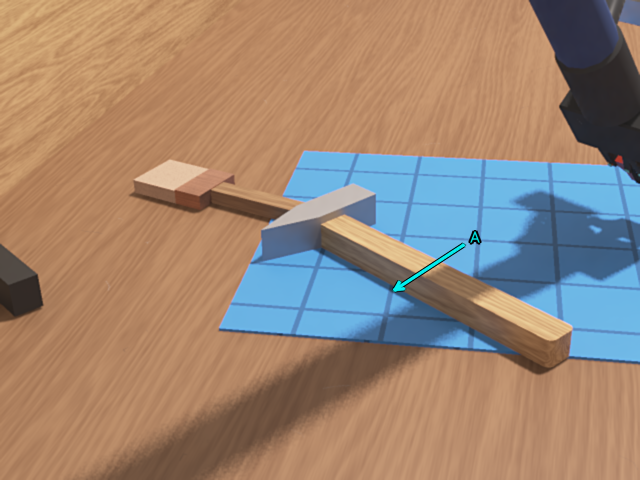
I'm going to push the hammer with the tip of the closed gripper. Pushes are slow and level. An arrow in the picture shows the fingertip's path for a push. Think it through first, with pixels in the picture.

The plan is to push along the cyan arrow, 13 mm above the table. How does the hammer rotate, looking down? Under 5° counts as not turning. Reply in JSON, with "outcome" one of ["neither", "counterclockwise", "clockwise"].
Center of mass: [337, 226]
Path: [463, 245] to [394, 289]
Looking along the push, its line passes 91 mm left of the center of mass.
Pushing on the left turns it clockwise.
Answer: {"outcome": "clockwise"}
